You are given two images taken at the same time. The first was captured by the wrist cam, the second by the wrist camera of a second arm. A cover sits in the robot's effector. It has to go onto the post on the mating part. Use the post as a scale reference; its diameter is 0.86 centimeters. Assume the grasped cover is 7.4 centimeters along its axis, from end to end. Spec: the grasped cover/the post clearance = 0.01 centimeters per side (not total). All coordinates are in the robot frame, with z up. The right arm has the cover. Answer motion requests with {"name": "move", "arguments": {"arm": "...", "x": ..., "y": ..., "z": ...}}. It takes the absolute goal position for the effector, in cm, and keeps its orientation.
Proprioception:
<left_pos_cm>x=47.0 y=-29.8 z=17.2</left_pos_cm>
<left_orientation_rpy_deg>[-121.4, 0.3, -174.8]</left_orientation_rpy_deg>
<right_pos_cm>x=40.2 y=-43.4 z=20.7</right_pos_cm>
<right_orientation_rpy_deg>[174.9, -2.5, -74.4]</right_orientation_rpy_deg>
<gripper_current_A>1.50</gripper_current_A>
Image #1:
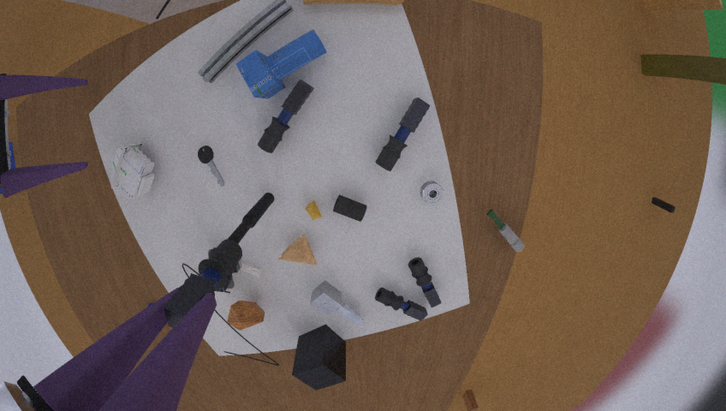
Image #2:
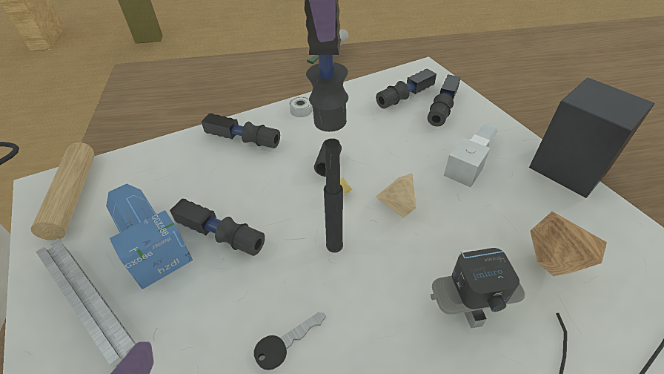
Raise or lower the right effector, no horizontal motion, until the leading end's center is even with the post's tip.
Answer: {"name": "move", "arguments": {"arm": "right", "x": 40.2, "y": -43.4, "z": 19.5}}
